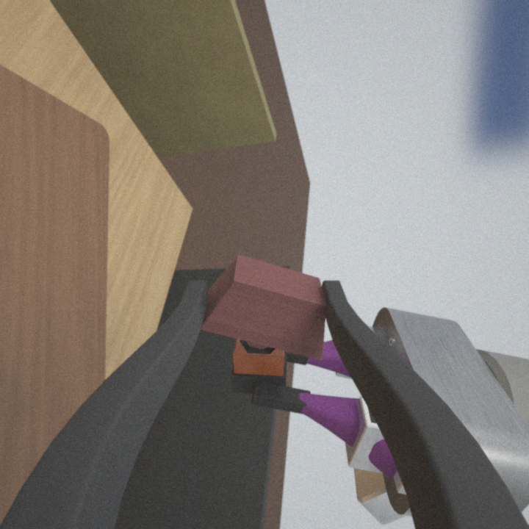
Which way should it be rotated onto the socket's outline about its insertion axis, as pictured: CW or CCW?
CW
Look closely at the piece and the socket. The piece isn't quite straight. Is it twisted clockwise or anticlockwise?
anticlockwise
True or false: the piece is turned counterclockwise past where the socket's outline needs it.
True
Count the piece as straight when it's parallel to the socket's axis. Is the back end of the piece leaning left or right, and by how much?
Right, 18°
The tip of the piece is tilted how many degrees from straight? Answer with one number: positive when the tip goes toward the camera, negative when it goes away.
-3°
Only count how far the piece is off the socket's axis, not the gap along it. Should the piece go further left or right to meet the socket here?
right
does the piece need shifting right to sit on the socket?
yes
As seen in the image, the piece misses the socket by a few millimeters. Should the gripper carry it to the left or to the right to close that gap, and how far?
To the right, 2.4 mm
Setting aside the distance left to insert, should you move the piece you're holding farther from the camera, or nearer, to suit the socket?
Farther
